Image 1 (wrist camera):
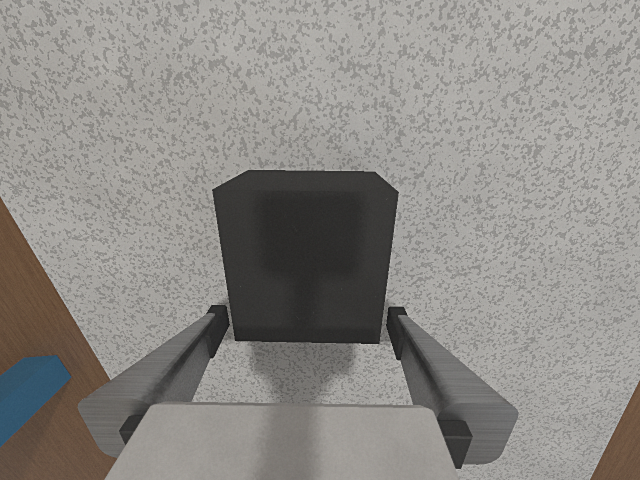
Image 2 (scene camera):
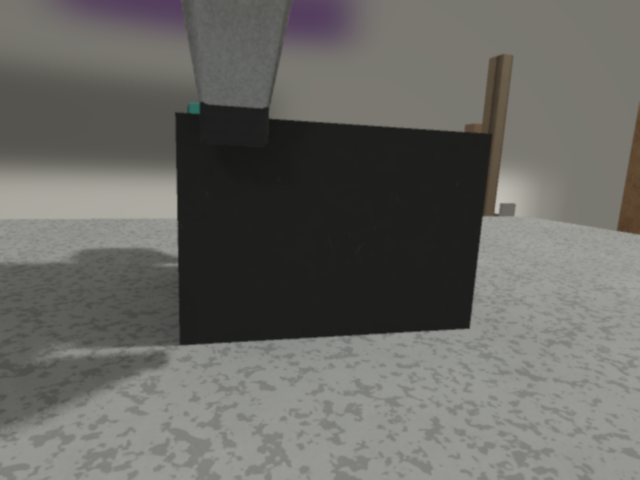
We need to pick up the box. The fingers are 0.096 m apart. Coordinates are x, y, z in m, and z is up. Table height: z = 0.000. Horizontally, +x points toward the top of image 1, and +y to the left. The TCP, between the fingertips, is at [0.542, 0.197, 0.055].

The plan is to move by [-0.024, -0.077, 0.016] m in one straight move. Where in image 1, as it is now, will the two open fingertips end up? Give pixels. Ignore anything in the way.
[356, 366] and [522, 368]

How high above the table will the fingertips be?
0.071 m

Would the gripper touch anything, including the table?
Yes.

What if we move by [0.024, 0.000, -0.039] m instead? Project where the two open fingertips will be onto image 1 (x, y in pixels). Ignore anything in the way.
[242, 252] and [378, 252]

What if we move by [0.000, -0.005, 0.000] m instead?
[236, 315] and [395, 316]

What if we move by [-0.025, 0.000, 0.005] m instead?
[231, 351] and [384, 353]

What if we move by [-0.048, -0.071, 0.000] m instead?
[343, 374] and [486, 375]

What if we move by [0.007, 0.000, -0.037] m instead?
[244, 274] and [376, 275]

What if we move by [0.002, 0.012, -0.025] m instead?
[223, 289] and [361, 290]

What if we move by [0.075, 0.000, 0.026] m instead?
[181, 206] and [419, 207]

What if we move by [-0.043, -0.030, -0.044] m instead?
[290, 322] and [407, 323]
